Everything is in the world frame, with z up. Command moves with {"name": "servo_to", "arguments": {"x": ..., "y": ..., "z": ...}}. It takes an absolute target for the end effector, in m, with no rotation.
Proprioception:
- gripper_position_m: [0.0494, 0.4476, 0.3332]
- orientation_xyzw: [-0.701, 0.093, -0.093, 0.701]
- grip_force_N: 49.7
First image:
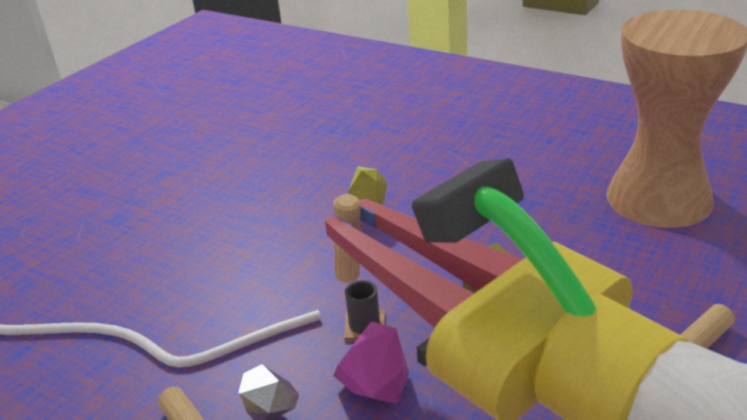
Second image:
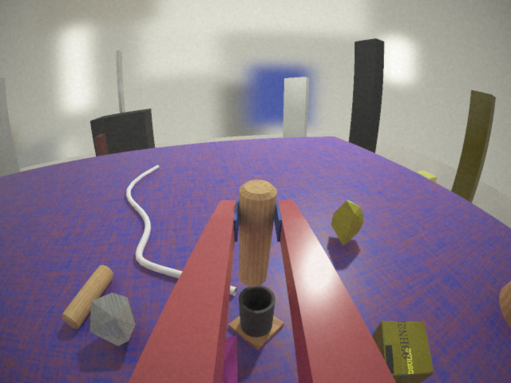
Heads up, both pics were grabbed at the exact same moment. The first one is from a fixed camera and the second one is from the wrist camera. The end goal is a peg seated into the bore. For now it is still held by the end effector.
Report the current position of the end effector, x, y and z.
[0.0494, 0.4476, 0.3332]
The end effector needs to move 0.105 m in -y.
{"name": "servo_to", "arguments": {"x": 0.0494, "y": 0.3426, "z": 0.3332}}
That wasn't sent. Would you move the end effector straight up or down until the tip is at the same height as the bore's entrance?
{"name": "servo_to", "arguments": {"x": 0.0494, "y": 0.4476, "z": 0.3255}}
